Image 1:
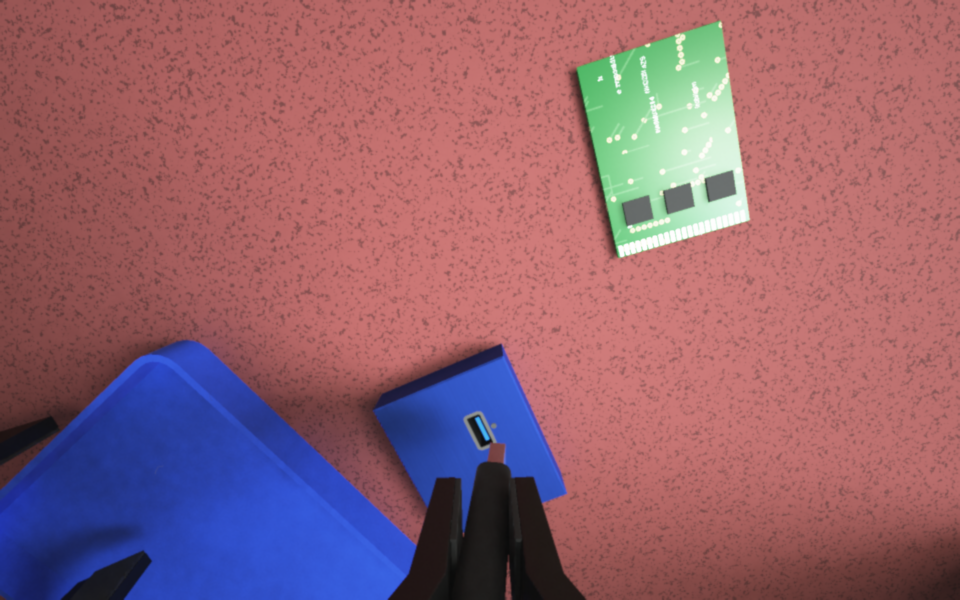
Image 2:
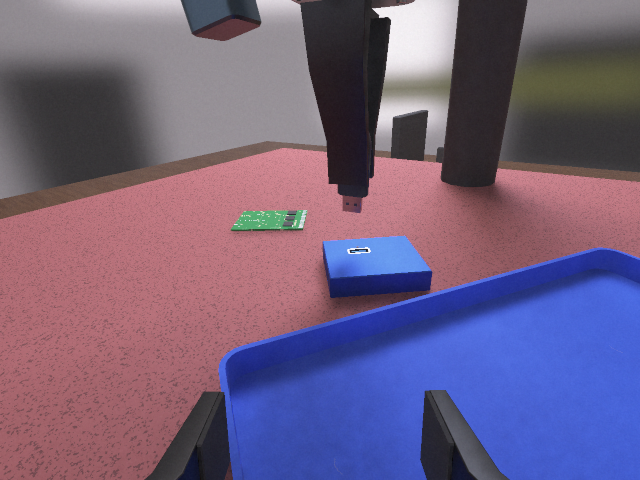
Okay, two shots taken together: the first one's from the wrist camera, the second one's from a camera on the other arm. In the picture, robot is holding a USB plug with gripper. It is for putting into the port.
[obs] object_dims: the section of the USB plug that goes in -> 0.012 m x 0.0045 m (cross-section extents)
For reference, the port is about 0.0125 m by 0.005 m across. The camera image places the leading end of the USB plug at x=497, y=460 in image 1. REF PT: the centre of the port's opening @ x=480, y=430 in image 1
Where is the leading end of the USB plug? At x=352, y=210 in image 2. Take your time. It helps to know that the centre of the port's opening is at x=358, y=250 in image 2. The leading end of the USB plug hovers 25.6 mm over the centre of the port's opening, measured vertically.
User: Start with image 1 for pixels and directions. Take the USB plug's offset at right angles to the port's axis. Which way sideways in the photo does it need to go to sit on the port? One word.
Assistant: left
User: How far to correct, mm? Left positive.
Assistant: 5.5 mm
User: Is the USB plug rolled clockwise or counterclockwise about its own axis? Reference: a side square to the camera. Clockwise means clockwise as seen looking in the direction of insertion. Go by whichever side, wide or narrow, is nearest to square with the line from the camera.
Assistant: Counterclockwise
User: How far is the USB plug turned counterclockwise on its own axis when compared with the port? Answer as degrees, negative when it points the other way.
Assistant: -24
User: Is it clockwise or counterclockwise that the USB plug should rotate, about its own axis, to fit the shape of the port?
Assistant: Counterclockwise
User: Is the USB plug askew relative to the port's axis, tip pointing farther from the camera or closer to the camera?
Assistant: Closer
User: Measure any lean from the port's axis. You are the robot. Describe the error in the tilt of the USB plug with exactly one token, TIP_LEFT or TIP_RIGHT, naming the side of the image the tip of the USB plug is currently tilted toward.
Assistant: TIP_RIGHT
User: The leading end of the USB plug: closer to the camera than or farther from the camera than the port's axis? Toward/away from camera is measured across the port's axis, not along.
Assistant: Closer
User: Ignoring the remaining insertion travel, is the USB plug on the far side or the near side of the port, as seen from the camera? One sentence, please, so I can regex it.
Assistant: It is on the near side.
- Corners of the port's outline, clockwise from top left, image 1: x=466, y=419, x=479, y=413, x=493, y=442, x=480, y=447
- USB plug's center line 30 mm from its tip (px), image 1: x=486, y=552
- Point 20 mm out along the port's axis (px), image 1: x=479, y=466
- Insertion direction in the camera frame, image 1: [0.01, -0.22, 0.97]
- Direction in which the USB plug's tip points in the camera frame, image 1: [0.13, -0.28, 0.95]
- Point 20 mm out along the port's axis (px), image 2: x=359, y=222
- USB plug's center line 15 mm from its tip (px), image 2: x=352, y=189
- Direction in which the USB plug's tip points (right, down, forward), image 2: [0.02, 0.84, 0.55]
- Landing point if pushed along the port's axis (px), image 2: x=351, y=246
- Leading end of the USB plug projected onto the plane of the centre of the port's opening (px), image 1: x=495, y=415
